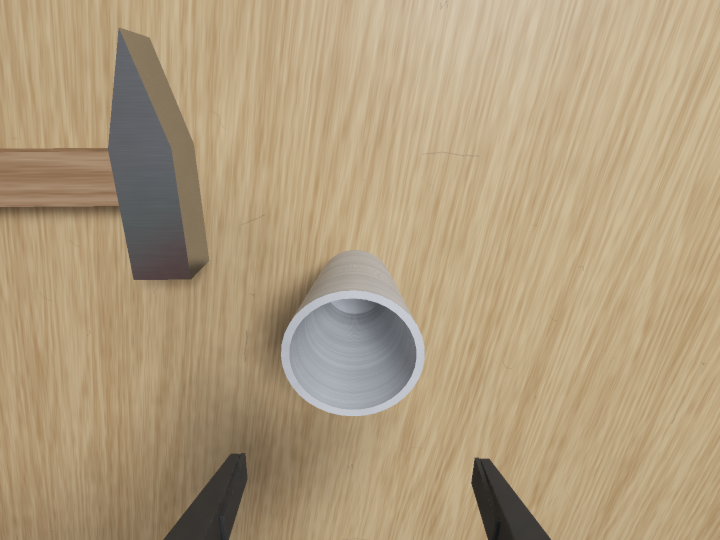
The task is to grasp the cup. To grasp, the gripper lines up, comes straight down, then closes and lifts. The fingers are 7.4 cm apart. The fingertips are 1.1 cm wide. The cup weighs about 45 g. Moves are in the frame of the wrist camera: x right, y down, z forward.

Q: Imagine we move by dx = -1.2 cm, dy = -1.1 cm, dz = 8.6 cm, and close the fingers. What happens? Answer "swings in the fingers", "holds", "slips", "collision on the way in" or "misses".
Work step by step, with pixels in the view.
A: Open fingertips: [266, 371] and [408, 374]
Their height above the table: 5.0 cm
Way in: clear.
The fingers overlap it by 3.4 cm from their tips.
They meet a corner or a slope.
That's too steep for friction to hold.
Answer: slips

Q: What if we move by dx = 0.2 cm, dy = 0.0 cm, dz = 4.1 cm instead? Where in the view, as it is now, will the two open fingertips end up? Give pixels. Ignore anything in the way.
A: [275, 422] and [451, 426]

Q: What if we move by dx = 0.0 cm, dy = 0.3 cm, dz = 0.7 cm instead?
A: [252, 466] and [467, 470]

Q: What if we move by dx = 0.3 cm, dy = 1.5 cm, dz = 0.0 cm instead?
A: [254, 510] and [480, 514]

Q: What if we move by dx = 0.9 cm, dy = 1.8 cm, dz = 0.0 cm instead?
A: [273, 519] and [499, 523]

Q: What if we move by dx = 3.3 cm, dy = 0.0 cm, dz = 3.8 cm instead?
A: [349, 424] and [528, 428]

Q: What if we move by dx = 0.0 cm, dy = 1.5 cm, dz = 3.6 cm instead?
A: [269, 462] and [450, 465]
